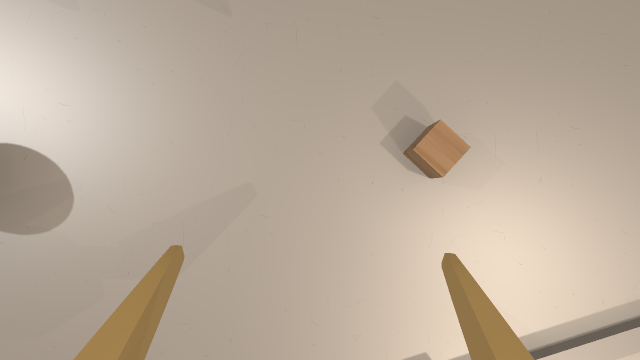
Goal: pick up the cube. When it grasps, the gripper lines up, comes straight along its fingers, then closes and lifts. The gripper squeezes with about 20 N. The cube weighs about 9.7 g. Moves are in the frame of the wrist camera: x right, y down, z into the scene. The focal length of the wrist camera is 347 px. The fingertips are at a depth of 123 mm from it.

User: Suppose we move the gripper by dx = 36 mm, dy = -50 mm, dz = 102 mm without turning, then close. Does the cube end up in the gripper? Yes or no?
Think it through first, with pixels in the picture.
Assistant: Open fingertips: (300, 142) and (442, 146)
Their height above the table: 12 mm
Way in: a finger hits the cube at (448, 162).
Answer: No

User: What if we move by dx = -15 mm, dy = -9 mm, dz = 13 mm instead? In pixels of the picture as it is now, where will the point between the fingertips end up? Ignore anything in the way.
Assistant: (275, 225)

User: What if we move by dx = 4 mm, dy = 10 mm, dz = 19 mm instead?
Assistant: (323, 269)
